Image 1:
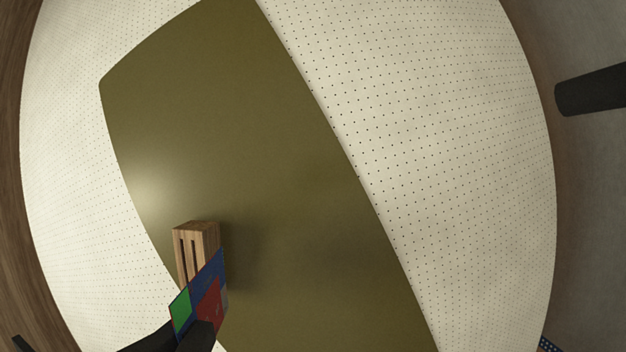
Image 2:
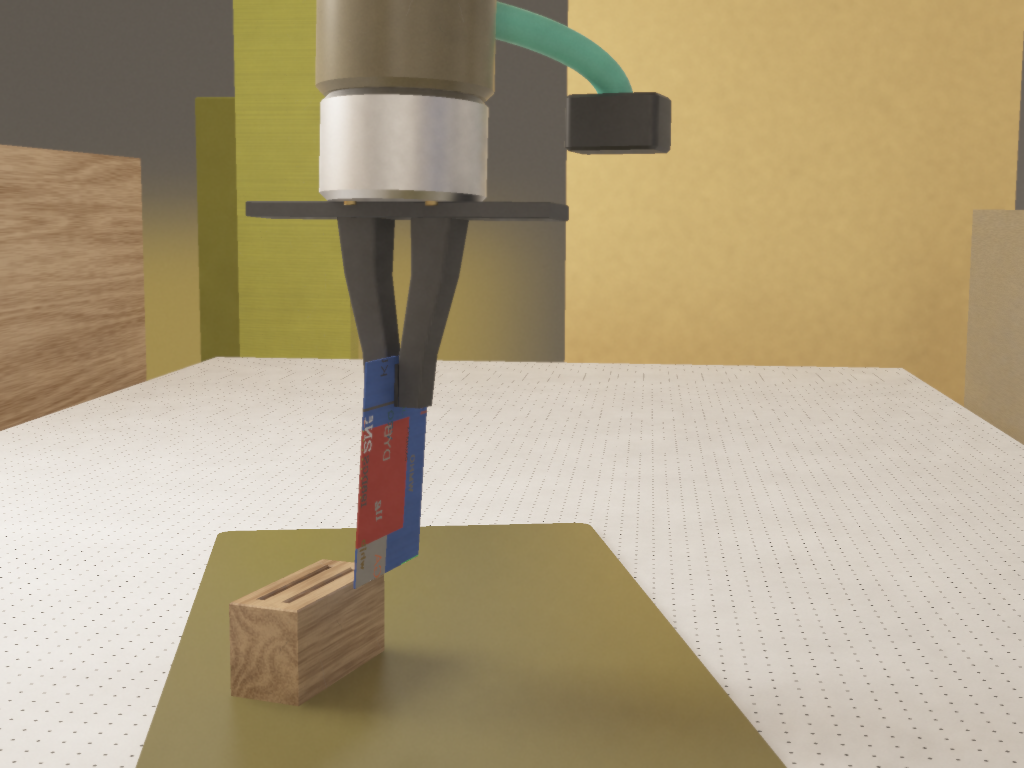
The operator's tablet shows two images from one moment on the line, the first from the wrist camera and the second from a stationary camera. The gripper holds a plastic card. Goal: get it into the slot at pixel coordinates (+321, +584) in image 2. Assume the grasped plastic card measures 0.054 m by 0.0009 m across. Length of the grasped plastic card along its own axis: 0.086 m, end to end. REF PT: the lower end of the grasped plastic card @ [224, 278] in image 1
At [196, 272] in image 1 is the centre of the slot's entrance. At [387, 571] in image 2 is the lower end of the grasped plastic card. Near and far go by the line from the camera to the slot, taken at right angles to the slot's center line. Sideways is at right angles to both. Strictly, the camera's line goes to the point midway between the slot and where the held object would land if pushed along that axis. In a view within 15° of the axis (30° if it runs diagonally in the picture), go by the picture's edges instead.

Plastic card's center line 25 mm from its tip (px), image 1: [215, 293]
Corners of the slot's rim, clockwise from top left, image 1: [191, 240], [194, 240], [202, 300], [200, 299]
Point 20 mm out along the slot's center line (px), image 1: [185, 281]
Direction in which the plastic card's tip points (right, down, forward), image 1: [-0.08, -0.04, 1.00]
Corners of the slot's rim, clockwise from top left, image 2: [283, 602], [351, 567], [356, 568], [288, 602]
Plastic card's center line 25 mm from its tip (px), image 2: [390, 509]
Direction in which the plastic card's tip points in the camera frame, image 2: [-0.07, 0.99, 0.15]
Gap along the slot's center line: 8 mm
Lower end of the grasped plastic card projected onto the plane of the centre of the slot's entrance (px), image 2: [387, 590]
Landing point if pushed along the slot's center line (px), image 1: [228, 274]
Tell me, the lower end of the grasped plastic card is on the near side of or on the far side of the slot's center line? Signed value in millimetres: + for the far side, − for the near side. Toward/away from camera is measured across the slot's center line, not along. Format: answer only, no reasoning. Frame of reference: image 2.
-12
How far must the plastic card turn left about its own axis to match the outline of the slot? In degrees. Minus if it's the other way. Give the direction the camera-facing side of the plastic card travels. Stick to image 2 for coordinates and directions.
-1
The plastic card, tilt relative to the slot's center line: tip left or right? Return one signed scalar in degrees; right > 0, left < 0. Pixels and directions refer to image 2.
-3
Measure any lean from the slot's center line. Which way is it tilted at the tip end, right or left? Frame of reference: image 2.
left
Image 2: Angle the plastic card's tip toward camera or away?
toward
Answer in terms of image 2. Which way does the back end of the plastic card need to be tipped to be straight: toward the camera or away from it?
The back end needs to be tipped away from the camera.
